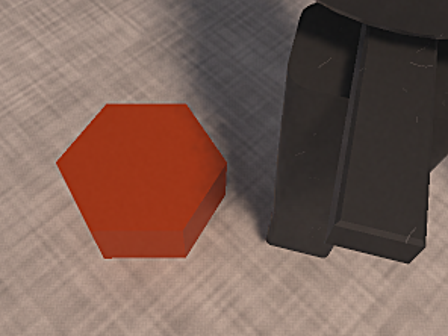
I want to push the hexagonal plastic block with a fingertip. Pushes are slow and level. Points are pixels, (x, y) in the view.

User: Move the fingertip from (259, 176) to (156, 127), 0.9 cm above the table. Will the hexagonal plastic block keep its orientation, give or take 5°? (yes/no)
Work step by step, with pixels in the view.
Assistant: In the view, it goes mostly left.
The center of mass is at (145, 179). Projected to the push's height, it's at (146, 184).
The push's line passes above the center of mass.
Pushing left, above the center of mass, turns it counterclockwise.
Answer: no
